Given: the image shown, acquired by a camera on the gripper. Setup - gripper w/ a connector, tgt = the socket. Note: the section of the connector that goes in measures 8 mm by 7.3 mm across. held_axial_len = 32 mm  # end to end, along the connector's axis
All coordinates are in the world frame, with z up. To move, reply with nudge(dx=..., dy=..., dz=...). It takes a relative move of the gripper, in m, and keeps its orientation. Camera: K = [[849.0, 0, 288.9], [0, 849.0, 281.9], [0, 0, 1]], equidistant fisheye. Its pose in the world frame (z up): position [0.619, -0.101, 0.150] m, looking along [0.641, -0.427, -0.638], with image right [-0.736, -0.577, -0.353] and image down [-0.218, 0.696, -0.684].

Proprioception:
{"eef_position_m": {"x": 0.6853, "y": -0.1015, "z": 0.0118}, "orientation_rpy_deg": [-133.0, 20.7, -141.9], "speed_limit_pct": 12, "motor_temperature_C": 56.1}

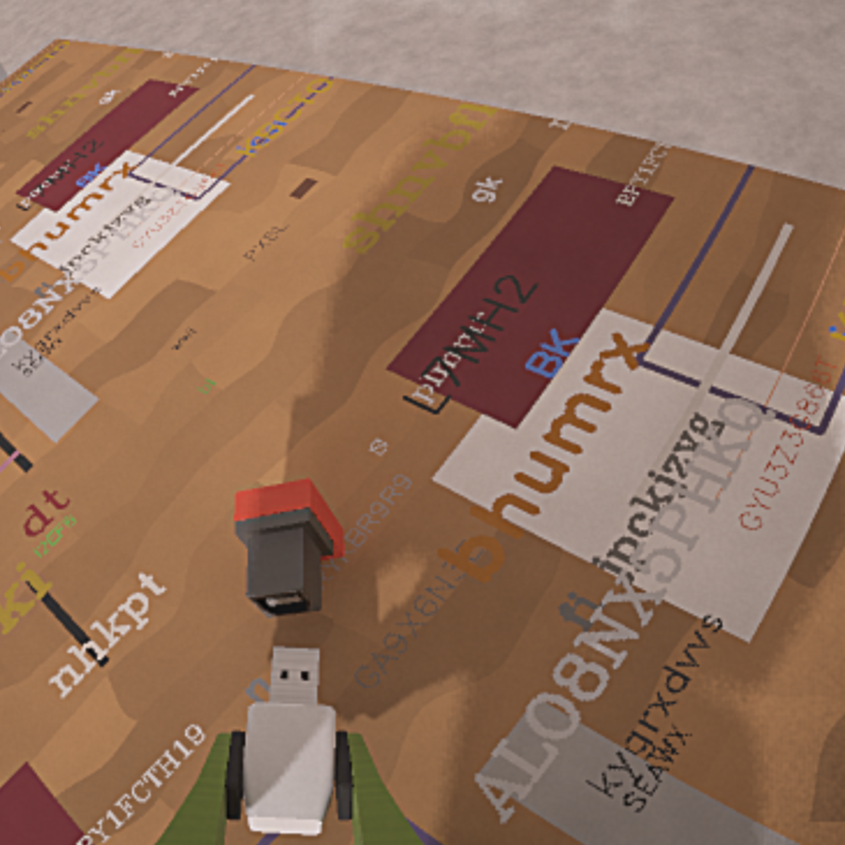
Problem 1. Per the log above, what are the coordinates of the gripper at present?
{"x": 0.6853, "y": -0.1015, "z": 0.0118}
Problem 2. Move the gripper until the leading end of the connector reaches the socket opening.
nudge(dx=0.0088, dy=-0.0073, dz=-0.0004)
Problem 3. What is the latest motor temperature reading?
56.1 C
